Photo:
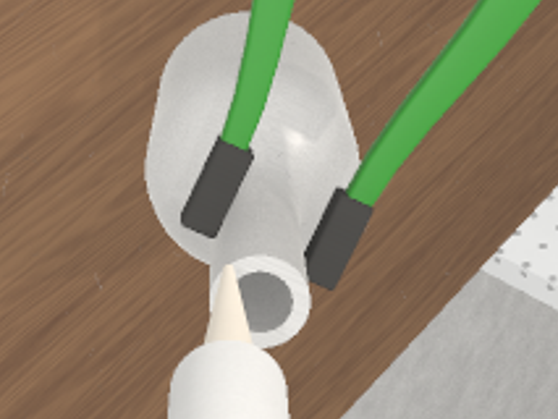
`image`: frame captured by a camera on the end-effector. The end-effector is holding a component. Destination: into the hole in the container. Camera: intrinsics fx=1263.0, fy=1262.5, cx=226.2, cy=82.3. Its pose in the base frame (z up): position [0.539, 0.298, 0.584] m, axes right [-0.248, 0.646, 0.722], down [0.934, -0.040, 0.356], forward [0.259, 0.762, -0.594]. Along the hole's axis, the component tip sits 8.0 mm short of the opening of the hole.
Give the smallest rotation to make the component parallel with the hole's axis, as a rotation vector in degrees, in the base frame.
[0, 0, 0]

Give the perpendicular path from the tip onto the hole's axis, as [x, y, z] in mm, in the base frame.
[8.5, 5.6, 6.3]

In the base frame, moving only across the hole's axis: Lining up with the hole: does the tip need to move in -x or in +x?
+x

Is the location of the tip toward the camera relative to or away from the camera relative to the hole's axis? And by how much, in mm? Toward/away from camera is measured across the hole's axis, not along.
Toward, 10.5 mm

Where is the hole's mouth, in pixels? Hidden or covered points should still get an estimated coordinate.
(259, 302)

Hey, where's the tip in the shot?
(228, 269)

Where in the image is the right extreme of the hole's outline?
(292, 301)

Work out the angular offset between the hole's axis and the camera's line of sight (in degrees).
25°

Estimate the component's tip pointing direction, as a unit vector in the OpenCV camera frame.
[0.00, -0.27, 0.96]

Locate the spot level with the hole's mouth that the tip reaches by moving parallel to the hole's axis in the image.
(228, 252)
